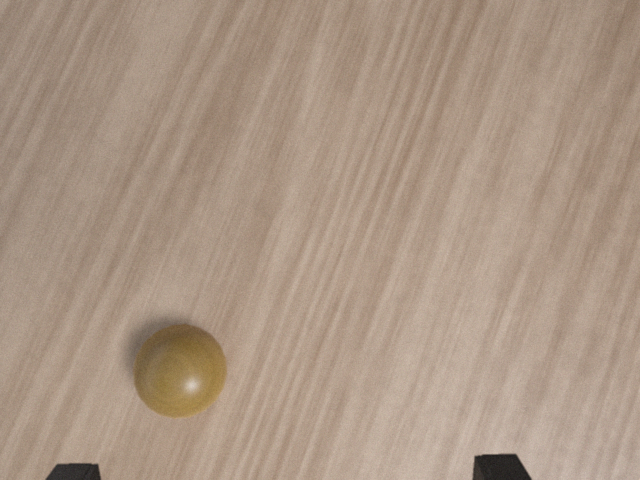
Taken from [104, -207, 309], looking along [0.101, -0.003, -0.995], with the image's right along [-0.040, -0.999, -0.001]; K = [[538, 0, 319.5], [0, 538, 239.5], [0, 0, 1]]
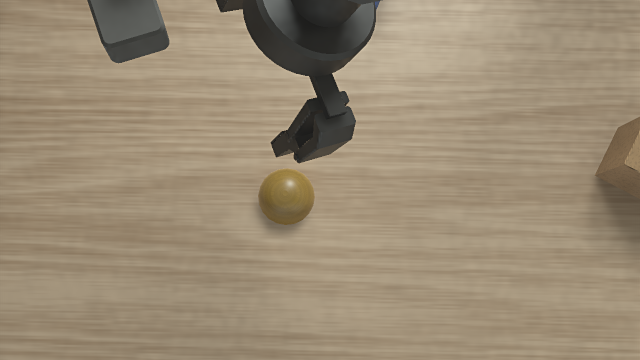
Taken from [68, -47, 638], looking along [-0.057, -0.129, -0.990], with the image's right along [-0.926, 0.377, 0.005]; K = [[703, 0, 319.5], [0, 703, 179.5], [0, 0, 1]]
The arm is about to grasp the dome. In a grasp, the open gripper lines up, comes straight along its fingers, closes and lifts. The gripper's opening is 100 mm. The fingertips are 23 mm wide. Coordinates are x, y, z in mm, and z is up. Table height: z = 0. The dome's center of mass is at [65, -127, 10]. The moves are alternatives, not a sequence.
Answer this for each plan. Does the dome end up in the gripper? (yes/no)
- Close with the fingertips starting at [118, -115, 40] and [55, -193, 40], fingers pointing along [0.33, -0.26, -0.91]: no
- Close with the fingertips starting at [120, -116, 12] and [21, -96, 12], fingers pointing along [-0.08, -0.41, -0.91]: no
